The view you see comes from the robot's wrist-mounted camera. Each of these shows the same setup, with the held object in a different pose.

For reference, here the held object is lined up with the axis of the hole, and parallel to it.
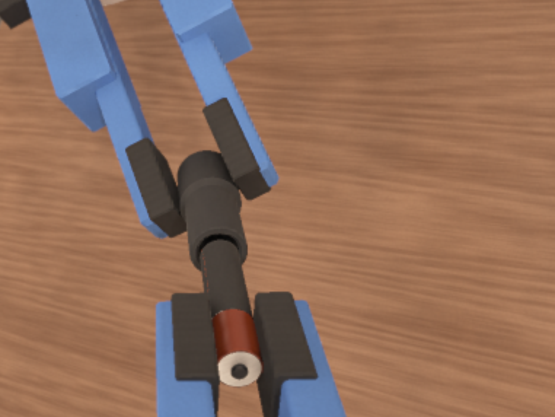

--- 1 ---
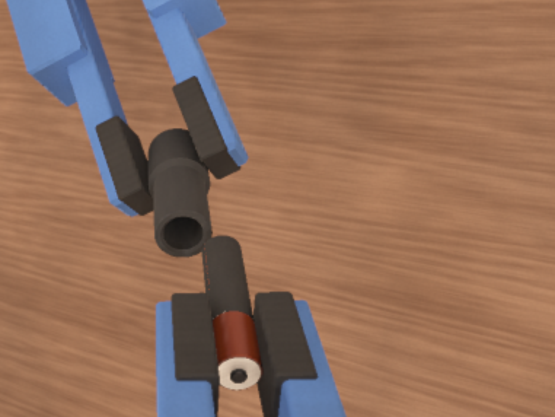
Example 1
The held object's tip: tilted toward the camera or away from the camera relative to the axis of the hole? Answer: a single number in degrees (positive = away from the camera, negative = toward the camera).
0.1
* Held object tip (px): (221, 250)
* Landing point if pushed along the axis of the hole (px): (219, 238)

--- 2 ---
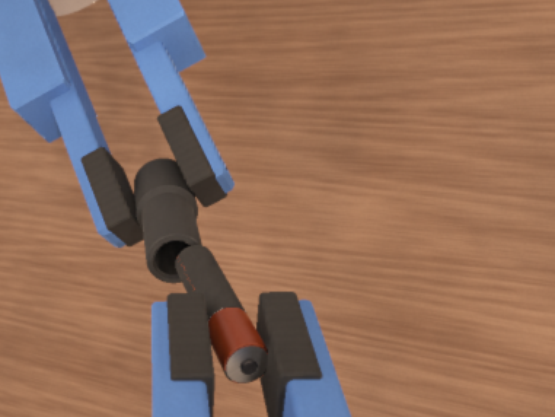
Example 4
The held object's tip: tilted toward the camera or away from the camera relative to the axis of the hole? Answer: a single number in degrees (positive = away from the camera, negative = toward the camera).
0.7
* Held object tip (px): (194, 261)
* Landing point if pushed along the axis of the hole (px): (193, 257)

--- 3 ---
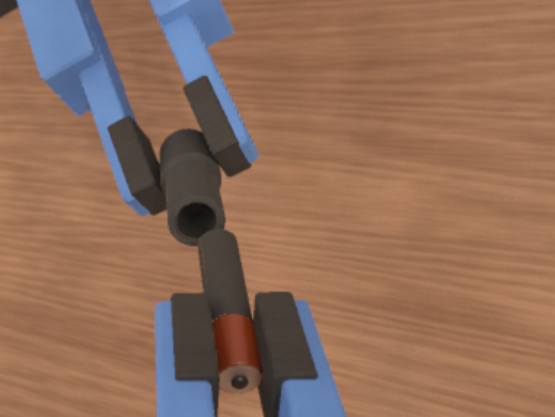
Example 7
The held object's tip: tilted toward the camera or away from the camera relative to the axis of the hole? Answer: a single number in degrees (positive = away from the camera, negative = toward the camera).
-10.8
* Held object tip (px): (217, 243)
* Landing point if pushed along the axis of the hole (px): (214, 228)

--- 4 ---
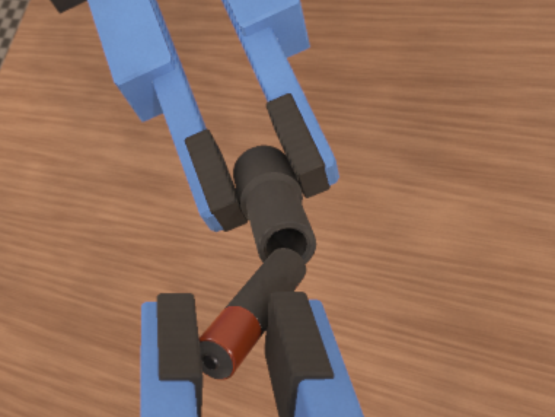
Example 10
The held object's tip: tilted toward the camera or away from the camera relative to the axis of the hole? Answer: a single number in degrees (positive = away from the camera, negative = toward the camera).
13.2
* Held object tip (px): (287, 265)
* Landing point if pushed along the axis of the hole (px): (284, 255)

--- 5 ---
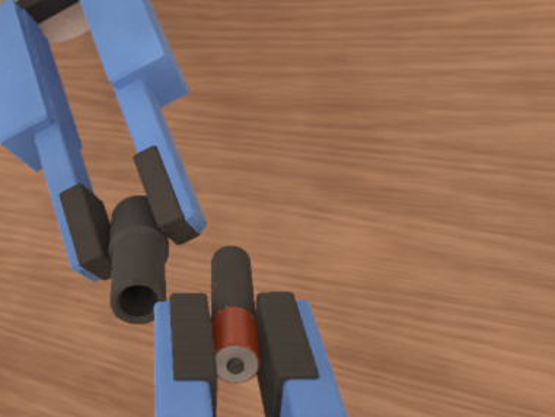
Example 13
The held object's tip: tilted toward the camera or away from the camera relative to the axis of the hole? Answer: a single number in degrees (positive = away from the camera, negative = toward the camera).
4.6
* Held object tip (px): (230, 262)
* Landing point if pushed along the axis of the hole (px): (230, 260)

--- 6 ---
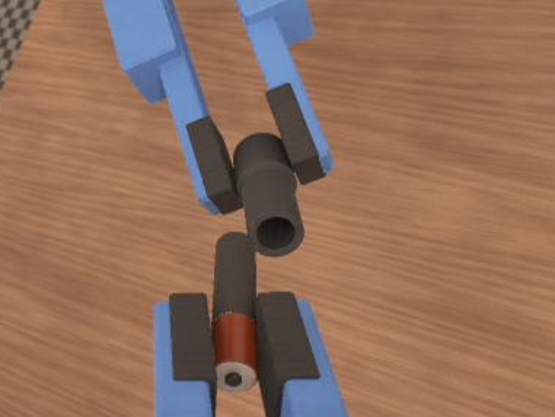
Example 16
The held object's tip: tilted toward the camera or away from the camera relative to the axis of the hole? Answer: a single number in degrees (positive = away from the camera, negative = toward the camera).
-3.3
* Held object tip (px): (235, 246)
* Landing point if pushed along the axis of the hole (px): (233, 223)

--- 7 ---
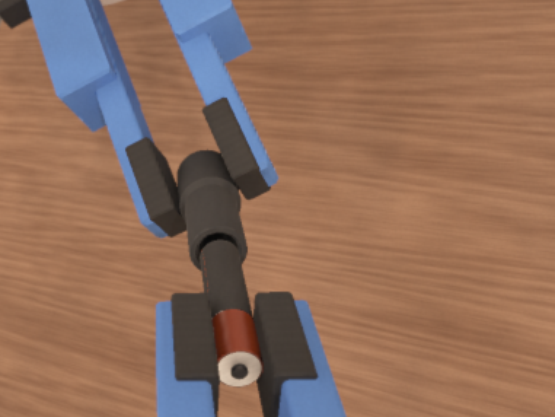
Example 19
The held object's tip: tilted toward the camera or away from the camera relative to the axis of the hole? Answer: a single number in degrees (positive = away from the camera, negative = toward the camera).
0.1
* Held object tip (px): (219, 256)
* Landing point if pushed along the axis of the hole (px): (218, 251)
